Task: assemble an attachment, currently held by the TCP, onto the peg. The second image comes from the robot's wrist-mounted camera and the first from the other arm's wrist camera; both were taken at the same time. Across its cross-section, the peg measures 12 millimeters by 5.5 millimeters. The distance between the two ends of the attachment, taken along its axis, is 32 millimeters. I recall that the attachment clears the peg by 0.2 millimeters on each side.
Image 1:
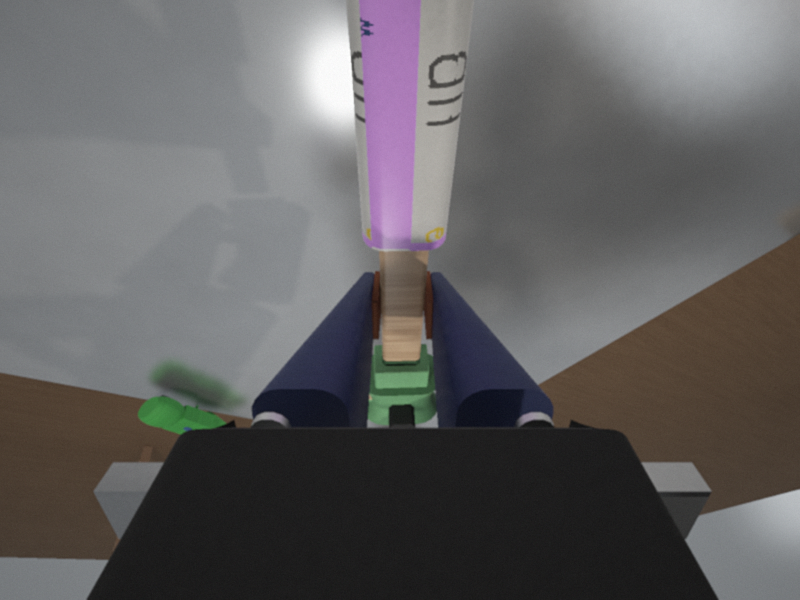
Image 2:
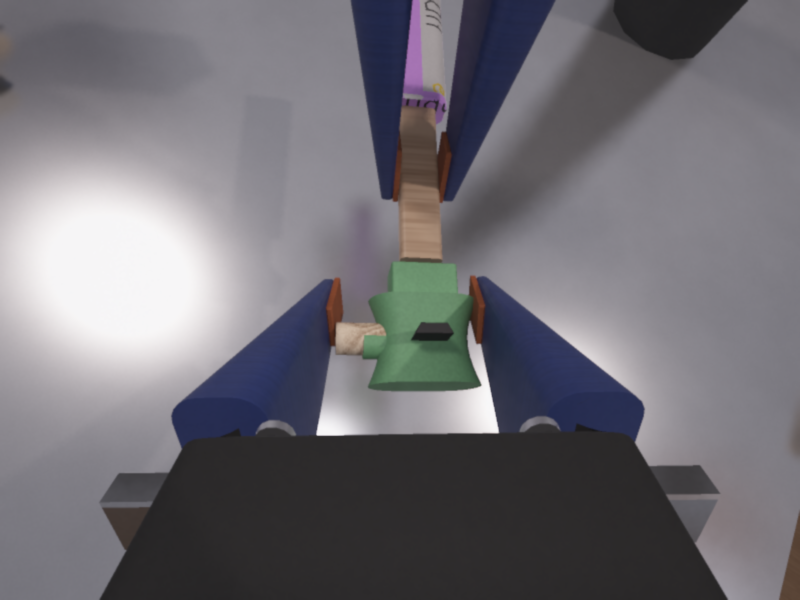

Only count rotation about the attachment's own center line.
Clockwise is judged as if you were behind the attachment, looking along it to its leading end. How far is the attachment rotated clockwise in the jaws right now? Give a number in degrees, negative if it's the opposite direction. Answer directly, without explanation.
9
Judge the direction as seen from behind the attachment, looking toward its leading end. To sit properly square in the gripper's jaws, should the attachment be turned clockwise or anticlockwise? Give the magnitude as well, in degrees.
Anticlockwise, 9°
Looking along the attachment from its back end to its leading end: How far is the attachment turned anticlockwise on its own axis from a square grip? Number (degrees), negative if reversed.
-9
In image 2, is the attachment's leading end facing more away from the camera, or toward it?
Away
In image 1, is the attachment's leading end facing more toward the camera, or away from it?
Toward
